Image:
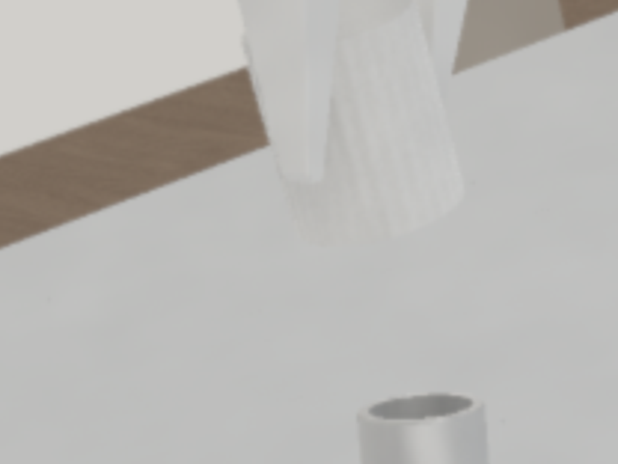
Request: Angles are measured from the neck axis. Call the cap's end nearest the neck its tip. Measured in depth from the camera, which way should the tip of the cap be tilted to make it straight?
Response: Toward the camera

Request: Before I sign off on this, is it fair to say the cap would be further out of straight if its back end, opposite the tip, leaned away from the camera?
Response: No

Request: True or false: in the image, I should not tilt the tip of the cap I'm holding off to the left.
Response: False

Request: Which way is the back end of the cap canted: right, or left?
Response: It's canted left.

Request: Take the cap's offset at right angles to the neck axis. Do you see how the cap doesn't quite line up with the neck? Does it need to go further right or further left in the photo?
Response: It needs to go further right.

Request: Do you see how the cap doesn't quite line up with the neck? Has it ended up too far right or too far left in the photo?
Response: It's ended up too far left.
